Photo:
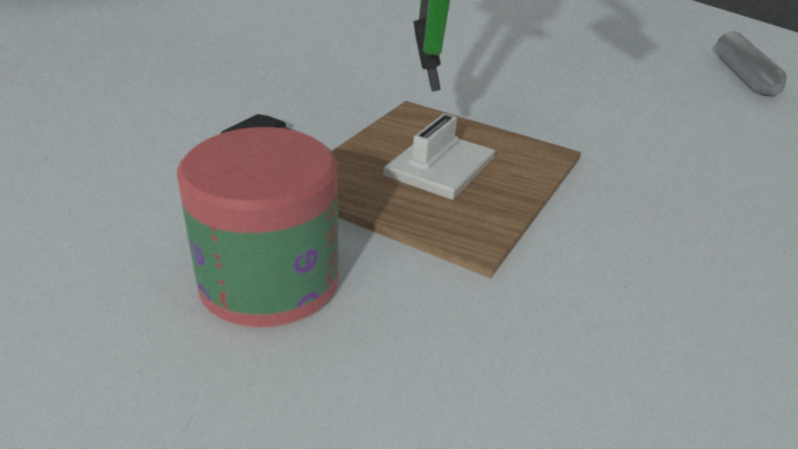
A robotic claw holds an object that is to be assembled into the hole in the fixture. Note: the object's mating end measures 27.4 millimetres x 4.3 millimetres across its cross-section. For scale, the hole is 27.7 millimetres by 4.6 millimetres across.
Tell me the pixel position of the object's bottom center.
(434, 84)
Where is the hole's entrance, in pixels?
(436, 126)
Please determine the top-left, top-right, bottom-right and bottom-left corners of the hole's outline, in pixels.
(417, 135), (445, 114), (453, 117), (426, 138)
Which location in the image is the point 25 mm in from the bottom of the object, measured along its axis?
(423, 29)
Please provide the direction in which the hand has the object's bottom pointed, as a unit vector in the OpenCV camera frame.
[0.22, 0.88, 0.42]
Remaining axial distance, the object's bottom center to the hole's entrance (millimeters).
20.5 mm
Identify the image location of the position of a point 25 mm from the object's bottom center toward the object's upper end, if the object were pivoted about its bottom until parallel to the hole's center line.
(439, 30)
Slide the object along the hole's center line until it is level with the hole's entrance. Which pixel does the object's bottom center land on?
(431, 124)
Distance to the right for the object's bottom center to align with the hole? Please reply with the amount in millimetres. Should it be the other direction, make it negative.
2.5
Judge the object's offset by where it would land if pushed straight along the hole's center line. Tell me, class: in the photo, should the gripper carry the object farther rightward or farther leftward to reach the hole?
It should carry it farther rightward.
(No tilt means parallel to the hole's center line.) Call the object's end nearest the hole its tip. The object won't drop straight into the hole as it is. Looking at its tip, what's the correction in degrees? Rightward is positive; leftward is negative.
-16°
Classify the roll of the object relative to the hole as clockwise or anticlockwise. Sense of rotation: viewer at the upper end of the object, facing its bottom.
Anticlockwise
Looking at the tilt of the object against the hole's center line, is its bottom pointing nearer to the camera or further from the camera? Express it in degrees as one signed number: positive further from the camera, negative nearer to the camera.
-9
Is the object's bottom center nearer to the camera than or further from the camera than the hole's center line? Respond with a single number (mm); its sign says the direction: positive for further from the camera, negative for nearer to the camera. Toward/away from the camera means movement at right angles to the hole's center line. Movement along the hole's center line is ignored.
1.4
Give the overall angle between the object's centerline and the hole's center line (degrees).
18 degrees
